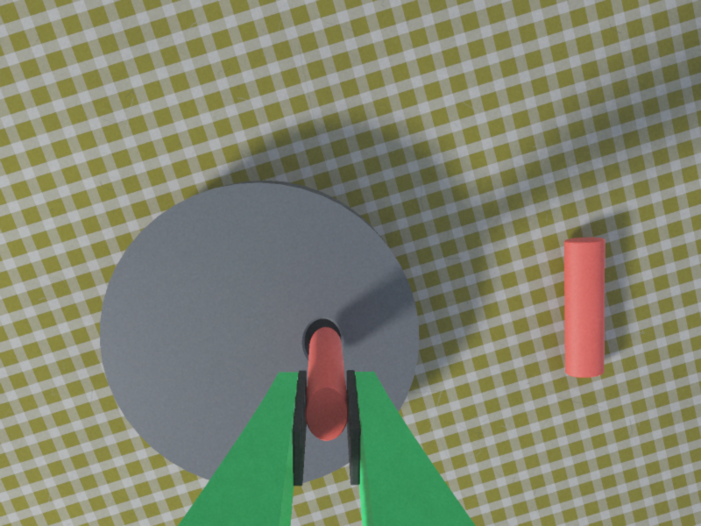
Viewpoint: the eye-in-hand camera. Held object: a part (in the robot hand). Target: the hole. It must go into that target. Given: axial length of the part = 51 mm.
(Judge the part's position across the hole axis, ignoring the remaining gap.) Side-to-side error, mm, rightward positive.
0.9 mm
